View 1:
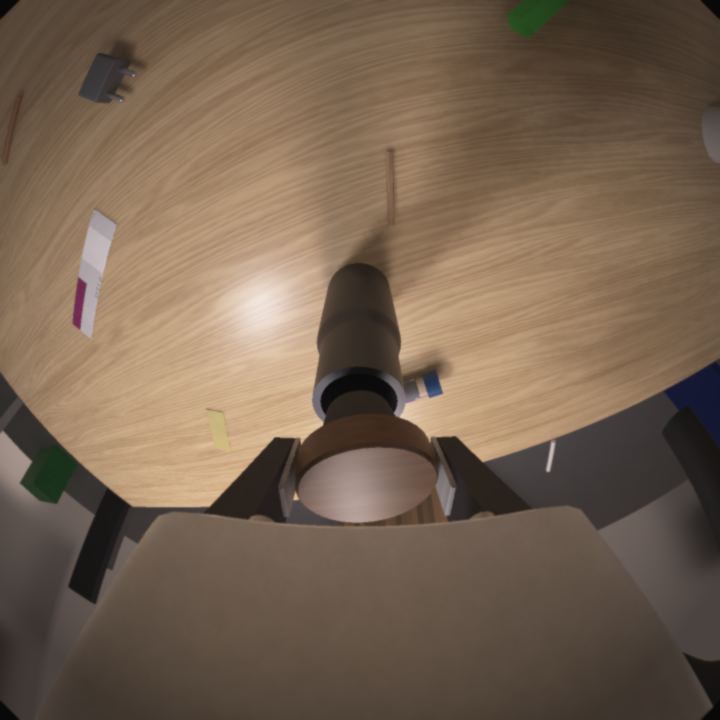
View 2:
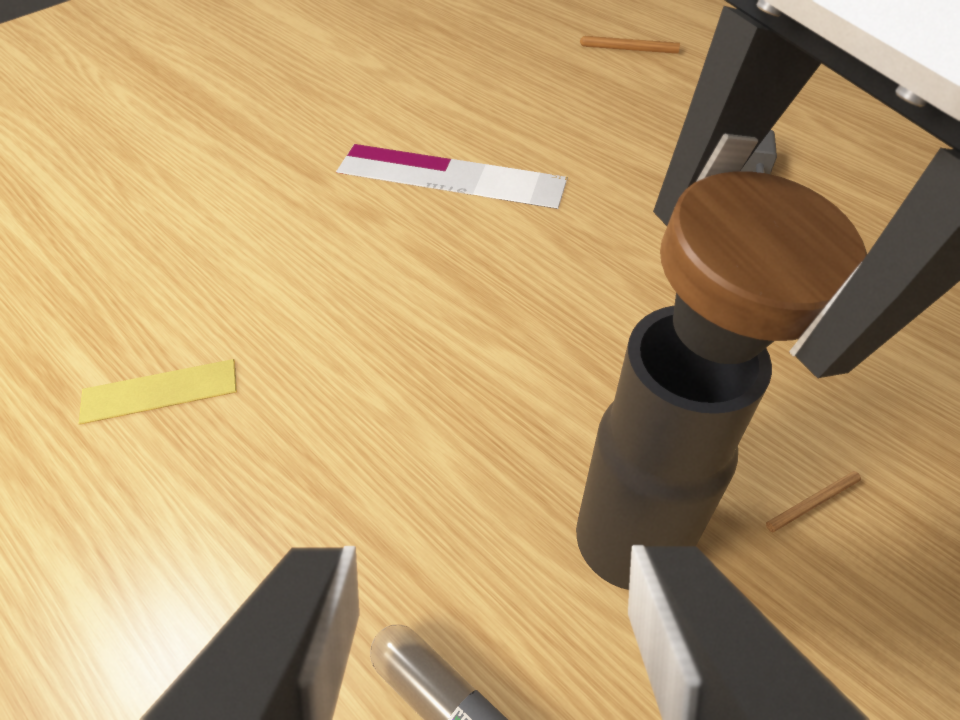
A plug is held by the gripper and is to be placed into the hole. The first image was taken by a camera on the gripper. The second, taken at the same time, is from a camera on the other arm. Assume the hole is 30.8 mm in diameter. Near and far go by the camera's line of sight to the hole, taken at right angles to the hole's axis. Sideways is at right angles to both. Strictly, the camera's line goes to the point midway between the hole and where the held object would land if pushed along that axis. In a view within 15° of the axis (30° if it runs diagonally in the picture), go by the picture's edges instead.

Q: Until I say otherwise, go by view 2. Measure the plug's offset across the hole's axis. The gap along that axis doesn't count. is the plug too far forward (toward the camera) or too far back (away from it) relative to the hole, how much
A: too far back, 3 mm
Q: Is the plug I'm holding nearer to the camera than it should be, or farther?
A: It's farther than it should be.
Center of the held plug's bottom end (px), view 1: (358, 415)
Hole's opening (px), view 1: (358, 403)
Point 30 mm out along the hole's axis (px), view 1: (359, 467)
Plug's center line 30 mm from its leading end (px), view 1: (367, 483)
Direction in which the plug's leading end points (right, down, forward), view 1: [-0.09, -0.55, 0.83]
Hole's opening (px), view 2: (699, 355)
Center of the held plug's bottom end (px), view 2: (718, 327)
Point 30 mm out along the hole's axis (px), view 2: (729, 272)
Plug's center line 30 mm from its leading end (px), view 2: (766, 242)
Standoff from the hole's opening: 9 mm
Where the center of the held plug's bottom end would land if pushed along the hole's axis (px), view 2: (709, 350)
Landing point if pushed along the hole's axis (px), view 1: (358, 397)
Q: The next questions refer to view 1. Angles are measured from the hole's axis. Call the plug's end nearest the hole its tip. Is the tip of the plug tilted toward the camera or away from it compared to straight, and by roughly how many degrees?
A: Away from the camera, 3°
